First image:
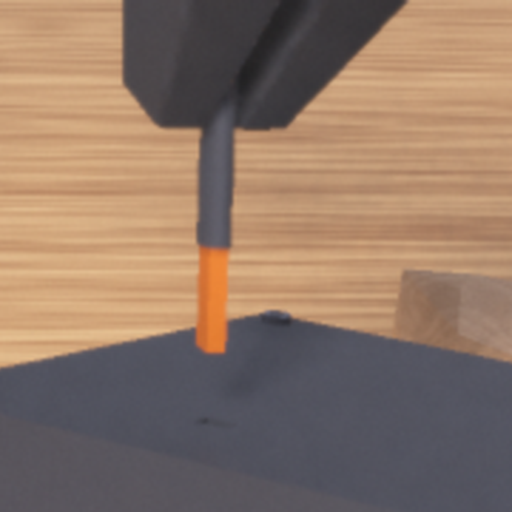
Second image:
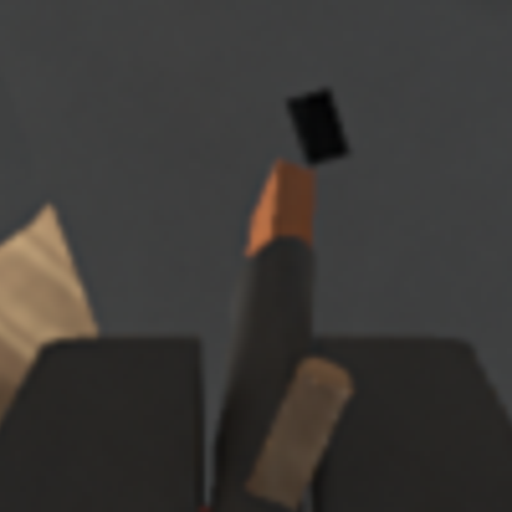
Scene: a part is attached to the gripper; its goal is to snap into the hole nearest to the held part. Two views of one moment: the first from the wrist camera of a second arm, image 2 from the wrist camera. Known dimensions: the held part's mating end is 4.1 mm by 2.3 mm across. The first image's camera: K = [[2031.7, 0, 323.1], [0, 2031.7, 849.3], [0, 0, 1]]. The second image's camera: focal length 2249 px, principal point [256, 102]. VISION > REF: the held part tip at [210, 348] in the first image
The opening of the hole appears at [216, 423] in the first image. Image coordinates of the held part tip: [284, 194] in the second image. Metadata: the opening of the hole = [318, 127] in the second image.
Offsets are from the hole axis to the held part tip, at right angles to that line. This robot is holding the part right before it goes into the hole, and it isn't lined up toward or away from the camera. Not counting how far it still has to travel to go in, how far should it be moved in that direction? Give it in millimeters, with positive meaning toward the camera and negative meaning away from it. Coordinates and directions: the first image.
-1.7 mm

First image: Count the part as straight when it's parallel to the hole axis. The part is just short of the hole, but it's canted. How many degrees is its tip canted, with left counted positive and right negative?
-2°

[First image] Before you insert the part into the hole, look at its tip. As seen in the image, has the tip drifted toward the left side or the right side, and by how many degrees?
The right side, 2 degrees

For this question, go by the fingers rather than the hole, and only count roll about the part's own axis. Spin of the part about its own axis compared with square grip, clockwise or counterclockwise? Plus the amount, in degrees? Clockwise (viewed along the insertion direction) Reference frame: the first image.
clockwise, 21°

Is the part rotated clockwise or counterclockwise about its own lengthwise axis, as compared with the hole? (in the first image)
clockwise

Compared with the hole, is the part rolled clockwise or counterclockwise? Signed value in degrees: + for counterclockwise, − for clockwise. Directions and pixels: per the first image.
-38

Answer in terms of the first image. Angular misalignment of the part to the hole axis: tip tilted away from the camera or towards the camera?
away

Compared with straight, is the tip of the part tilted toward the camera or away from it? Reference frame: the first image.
The tip is tilted 2° away from the camera.

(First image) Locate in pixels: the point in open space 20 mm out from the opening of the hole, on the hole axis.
[227, 256]

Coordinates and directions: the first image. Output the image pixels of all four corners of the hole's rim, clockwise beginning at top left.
[194, 421], [207, 417], [238, 425], [225, 428]

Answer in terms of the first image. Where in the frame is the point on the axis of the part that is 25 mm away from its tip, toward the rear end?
[217, 129]

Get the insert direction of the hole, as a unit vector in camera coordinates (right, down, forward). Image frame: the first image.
[-0.09, 0.90, 0.42]

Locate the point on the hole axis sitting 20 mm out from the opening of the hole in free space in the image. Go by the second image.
[324, 265]

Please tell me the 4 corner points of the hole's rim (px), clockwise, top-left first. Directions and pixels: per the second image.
[284, 99], [330, 86], [351, 155], [306, 167]

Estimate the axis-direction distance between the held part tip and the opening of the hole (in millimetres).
9.3 mm

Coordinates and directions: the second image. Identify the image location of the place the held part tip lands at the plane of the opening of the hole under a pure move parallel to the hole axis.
[284, 135]

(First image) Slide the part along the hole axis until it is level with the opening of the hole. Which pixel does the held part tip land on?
[205, 425]

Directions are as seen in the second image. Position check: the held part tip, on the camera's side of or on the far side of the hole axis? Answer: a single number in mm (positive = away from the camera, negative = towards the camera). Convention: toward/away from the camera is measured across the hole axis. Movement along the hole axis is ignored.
0.4
